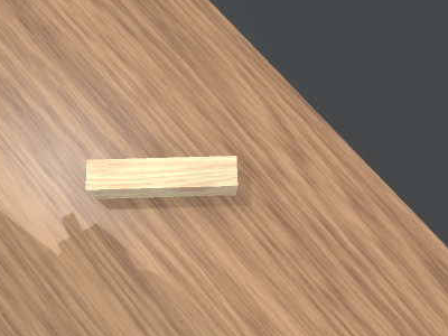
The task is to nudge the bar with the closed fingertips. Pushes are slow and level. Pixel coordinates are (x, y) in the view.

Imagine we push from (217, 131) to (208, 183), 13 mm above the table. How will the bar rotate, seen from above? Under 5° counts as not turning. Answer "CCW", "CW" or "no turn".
CW
